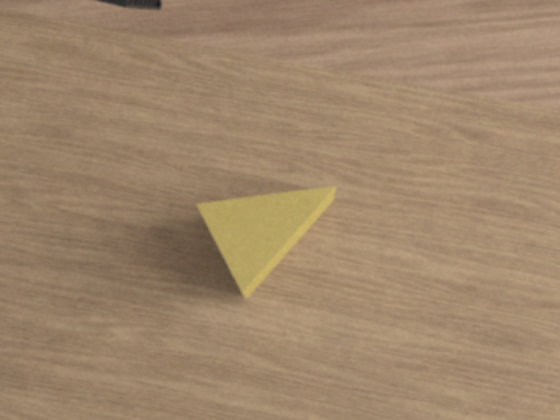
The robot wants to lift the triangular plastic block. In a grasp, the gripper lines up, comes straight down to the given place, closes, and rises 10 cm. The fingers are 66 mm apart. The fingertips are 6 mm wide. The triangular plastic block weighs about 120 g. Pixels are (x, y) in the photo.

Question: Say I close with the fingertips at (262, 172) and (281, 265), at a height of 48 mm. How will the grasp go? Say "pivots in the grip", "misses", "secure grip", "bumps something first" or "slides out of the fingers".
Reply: misses
